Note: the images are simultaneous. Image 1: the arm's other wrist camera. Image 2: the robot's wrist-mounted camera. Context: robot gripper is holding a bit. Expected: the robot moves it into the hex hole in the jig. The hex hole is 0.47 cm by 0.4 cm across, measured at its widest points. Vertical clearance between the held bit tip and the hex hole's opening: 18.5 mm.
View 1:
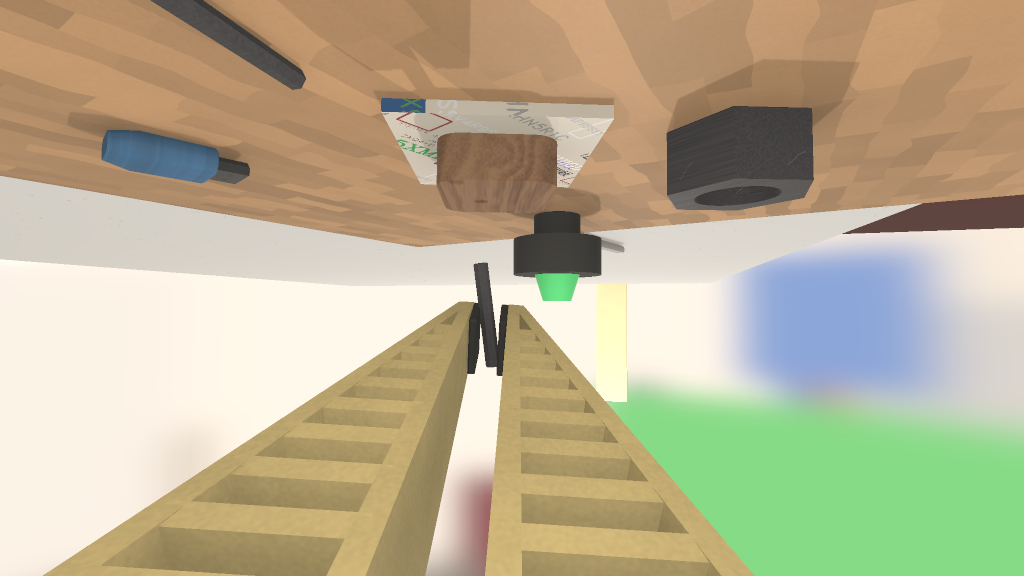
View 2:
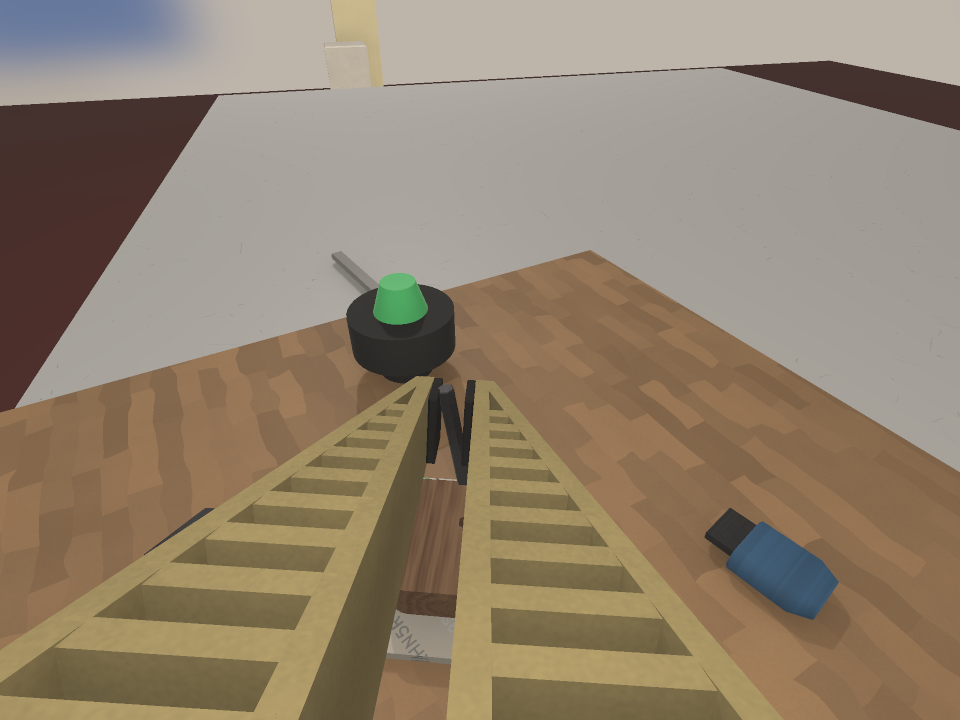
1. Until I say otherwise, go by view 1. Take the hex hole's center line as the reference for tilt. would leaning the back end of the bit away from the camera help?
no

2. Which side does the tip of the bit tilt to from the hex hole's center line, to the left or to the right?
Left

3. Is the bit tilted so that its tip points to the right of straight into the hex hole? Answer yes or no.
no

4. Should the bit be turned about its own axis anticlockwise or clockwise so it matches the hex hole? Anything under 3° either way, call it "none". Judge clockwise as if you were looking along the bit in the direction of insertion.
Clockwise

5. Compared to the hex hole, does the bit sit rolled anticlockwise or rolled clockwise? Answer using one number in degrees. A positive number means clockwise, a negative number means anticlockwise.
-23.1
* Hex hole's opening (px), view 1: [481, 201]
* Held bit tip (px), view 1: [480, 263]
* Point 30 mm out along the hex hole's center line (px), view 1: [480, 301]
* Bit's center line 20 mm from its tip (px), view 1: [488, 329]
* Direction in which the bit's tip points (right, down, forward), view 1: [-0.12, -0.99, -0.02]
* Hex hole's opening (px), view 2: [466, 522]
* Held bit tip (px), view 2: [464, 480]
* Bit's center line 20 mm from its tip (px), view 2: [452, 423]
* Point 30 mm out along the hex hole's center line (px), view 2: [463, 450]
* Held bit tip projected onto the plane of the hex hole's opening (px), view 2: [466, 522]
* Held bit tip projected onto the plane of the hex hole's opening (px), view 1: [481, 201]
